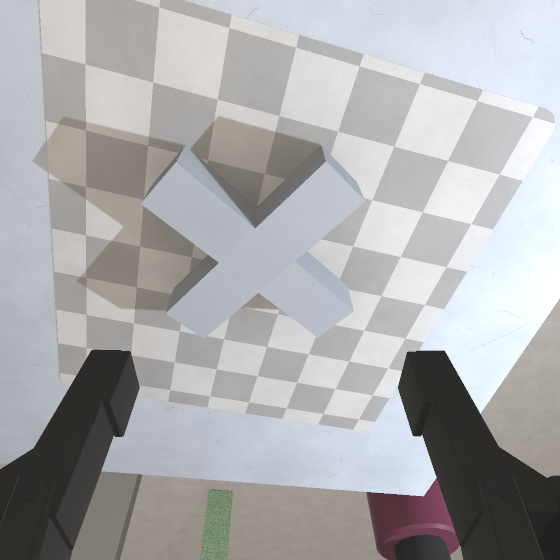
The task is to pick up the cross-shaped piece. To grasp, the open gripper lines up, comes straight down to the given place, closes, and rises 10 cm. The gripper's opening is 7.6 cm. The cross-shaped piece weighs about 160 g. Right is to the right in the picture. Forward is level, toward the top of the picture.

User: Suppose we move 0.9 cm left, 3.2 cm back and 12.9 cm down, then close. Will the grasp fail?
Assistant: No.
